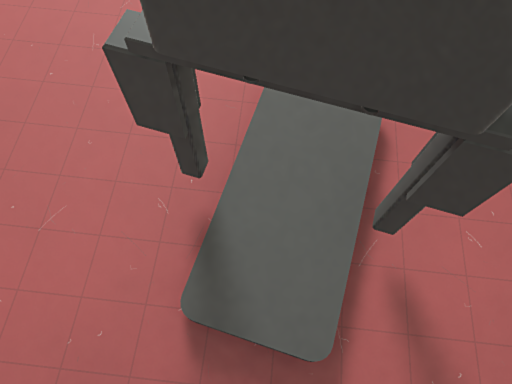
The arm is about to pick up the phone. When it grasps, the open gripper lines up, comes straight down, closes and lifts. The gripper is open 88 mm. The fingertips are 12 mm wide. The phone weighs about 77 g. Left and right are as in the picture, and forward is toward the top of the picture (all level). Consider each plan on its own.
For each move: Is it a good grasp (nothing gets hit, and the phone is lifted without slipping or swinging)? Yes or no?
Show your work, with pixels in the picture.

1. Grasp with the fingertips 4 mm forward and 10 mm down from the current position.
Open fingertips: (207, 172) and (365, 218)
Their height above the table: 5 mm
Way in: clear.
The fingers overlap it by 4 mm from their tips.
Width at the pads: 71 mm
Once gripped, the pads press on it head-on.
Weight: about 77 g
Center of mass: (293, 197), 1 mm horizontally from the middle of where it's gripped
The pads can hold that.
Answer: Yes

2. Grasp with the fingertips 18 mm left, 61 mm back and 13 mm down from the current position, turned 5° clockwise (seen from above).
Open fingertips: (165, 287) and (339, 361)
Their height above the table: 2 mm
Way in: clear.
The fingers overlap it by 7 mm from their tips.
Width at the pads: 71 mm
Once gripped, the pads press on it head-on.
Weight: about 77 g
Center of mass: (293, 197), 68 mm horizontally from the middle of where it's gripped
The pads can hold that.
Answer: Yes

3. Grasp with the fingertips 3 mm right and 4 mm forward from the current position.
Open fingertips: (212, 164) and (378, 211)
Their height above the table: 15 mm
Way in: clear.
Between the pads: nothing. They close 6 mm short of it.
Answer: No

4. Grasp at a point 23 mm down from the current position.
Open fingertips: (209, 189) and (360, 233)
Their height above the table: -8 mm
Way in: a finger hits the table at (369, 221).
Answer: No

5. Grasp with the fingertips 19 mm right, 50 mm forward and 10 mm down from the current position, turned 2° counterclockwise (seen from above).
Open fingertips: (242, 106) and (389, 141)
Their height above the table: 5 mm
Way in: clear.
The fingers overlap it by 4 mm from their tips.
Width at the pads: 71 mm
Once gripped, the pads press on it head-on.
Weight: about 77 g
Center of mass: (293, 197), 50 mm horizontally from the middle of where it's gripped
The pads can hold that.
Answer: Yes
